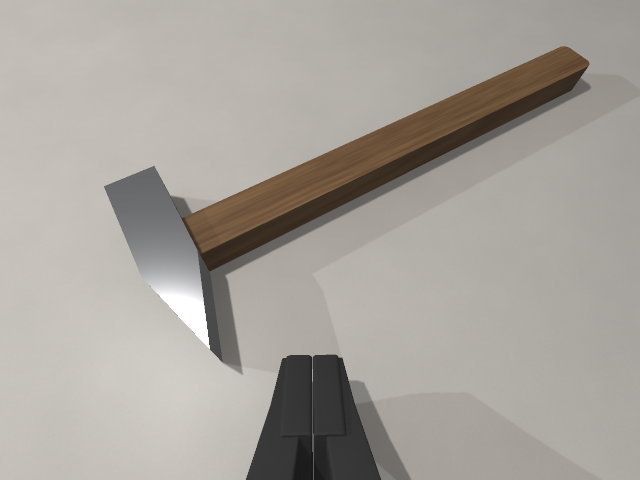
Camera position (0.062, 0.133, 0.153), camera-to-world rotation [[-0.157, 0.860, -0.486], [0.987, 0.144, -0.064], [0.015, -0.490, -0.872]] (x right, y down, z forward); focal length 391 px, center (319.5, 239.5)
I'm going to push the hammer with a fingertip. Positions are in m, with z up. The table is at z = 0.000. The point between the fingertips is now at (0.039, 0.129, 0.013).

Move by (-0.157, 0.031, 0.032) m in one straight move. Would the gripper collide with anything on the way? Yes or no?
No

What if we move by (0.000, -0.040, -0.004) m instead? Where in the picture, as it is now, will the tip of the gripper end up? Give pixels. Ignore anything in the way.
(202, 364)
